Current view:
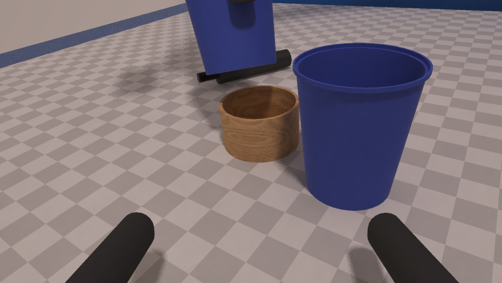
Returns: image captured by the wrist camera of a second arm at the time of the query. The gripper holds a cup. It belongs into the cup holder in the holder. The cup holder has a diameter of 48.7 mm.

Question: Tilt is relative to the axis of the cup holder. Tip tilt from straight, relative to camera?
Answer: 20.0° toward the camera.
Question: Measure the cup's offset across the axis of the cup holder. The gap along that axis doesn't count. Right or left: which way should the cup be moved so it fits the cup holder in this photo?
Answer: right
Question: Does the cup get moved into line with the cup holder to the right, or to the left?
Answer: right
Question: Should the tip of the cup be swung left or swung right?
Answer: It should be swung left.
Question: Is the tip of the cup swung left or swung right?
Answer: It's swung right.
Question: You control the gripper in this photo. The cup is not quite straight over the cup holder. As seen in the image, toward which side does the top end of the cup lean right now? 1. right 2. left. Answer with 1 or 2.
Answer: 2
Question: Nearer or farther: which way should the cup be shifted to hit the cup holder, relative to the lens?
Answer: Nearer
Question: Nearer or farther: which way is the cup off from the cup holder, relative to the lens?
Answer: Farther
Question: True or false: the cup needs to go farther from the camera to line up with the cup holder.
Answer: False
